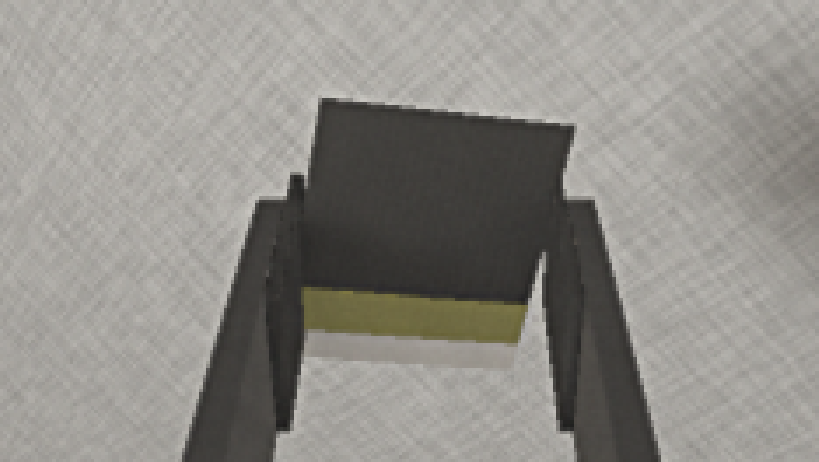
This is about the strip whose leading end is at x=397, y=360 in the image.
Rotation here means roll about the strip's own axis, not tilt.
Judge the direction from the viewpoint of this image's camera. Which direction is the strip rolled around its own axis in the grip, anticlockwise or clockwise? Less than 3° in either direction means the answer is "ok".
anticlockwise
